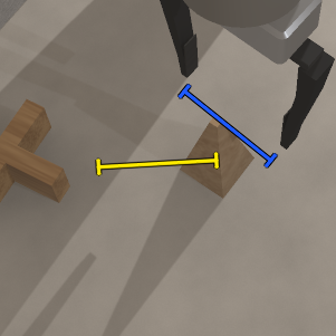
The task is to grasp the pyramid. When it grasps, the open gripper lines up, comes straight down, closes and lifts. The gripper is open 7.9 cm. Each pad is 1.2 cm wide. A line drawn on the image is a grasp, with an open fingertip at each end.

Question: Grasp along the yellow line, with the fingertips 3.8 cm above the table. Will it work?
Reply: No.
